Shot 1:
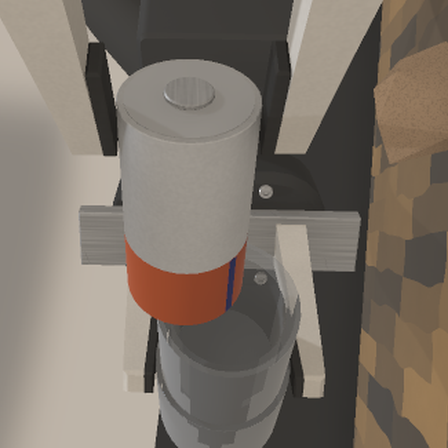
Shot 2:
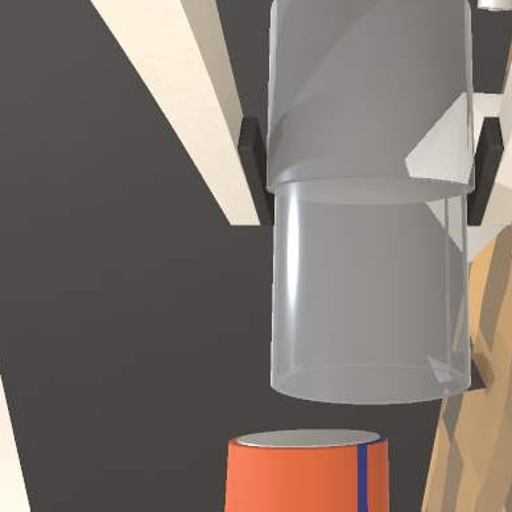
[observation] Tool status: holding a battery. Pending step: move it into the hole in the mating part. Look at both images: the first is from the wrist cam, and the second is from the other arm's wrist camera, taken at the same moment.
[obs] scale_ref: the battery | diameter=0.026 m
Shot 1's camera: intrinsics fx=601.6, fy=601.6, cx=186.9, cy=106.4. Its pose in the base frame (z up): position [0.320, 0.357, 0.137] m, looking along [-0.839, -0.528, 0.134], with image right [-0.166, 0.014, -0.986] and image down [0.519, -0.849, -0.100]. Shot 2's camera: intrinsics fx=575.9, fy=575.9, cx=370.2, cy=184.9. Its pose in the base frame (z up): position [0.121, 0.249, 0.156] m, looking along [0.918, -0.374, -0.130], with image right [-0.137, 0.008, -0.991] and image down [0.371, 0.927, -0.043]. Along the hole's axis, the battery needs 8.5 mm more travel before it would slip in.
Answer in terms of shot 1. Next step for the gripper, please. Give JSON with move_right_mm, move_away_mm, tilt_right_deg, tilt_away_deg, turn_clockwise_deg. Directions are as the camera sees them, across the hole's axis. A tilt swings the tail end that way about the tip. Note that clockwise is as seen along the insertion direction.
{"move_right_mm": 10.2, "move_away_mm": -1.7, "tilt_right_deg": 0, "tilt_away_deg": -10, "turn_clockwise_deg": 0}
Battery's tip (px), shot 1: [185, 275]
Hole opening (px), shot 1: [228, 303]
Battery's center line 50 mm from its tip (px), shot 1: [189, 96]
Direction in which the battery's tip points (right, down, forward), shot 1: [-0.02, 0.80, 0.59]
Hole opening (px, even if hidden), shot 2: [370, 380]
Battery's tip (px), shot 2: [309, 436]
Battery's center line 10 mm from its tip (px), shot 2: [308, 504]
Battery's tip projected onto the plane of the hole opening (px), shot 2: [310, 383]
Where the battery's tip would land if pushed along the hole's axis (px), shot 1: [185, 293]
